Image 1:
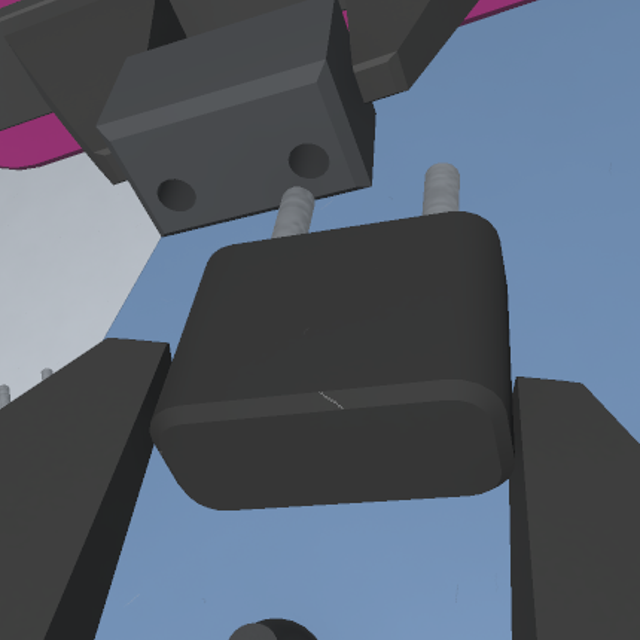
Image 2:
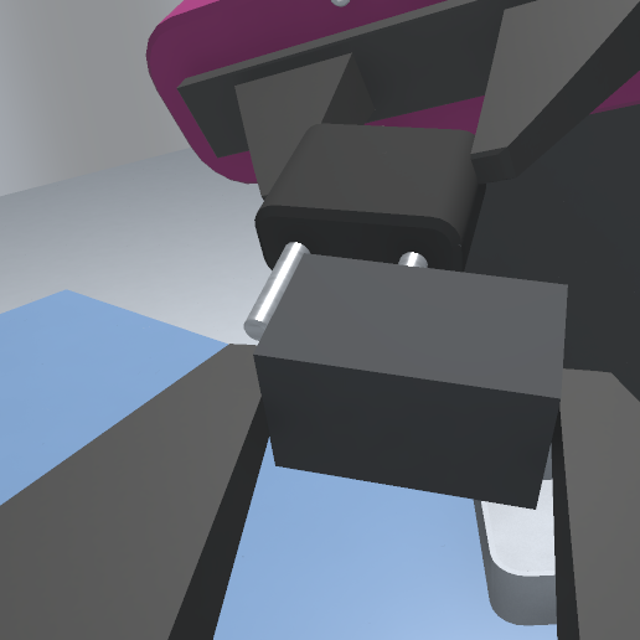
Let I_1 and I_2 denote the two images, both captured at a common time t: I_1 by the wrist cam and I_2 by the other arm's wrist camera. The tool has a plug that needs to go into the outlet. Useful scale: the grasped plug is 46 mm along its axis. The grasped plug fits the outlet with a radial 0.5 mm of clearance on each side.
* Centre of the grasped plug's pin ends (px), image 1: (369, 187)
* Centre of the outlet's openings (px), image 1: (241, 178)
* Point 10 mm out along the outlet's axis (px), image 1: (230, 226)
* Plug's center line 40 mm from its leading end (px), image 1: (333, 415)
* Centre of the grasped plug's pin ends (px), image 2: (319, 340)
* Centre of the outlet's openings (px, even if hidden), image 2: (431, 333)
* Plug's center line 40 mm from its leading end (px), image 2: (388, 179)
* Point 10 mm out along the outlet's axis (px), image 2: (443, 286)
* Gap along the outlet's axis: 1.2 mm
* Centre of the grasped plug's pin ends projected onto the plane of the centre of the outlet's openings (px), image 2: (317, 345)
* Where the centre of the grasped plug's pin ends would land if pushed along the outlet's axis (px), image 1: (369, 182)
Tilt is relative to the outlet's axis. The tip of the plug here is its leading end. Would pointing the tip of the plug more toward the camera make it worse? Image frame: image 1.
No
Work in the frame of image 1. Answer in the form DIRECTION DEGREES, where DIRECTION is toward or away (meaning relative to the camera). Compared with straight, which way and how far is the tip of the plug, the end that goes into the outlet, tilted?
away 2
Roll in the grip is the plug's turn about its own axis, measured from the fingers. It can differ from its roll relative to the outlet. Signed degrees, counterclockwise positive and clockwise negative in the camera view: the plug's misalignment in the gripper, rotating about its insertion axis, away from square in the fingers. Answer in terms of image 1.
16°
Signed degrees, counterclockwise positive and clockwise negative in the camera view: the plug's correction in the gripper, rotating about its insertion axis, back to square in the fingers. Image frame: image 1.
-16°
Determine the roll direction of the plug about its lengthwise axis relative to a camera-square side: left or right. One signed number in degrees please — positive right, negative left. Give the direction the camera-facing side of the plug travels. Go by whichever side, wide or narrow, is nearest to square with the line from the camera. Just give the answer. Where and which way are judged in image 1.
-20
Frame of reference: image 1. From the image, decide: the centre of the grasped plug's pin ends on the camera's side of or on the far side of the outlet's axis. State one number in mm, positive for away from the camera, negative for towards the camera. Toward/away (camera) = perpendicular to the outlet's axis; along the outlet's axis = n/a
-2.6
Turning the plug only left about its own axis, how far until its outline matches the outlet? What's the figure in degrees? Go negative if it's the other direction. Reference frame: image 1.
4
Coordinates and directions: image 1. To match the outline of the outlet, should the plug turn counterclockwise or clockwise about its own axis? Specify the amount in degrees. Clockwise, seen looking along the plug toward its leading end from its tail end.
Counterclockwise, 4°
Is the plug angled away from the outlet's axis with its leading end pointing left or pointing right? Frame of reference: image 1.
Right
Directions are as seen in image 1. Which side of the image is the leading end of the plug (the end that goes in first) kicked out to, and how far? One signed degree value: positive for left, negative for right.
-3°
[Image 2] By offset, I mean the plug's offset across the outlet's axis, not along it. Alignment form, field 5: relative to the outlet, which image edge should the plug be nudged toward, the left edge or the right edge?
Right edge
